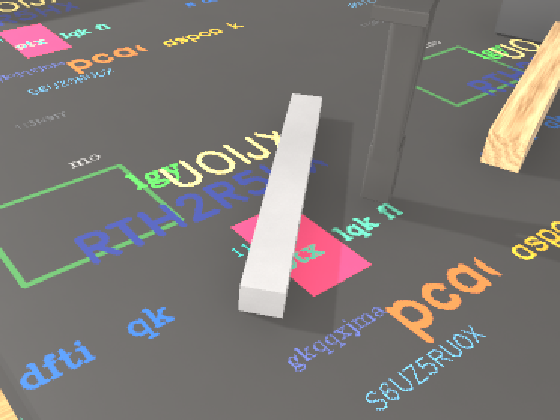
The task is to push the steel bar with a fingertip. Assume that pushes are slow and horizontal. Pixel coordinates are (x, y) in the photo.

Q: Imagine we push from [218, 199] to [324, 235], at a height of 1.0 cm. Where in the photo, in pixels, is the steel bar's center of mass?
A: [288, 183]

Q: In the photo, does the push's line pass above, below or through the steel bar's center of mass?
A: Below it

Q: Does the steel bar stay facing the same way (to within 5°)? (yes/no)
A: no
